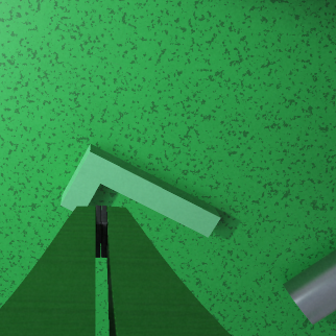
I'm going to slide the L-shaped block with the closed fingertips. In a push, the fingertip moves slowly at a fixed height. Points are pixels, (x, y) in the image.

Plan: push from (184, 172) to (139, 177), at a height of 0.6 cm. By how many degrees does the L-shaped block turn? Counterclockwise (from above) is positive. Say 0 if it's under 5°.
0
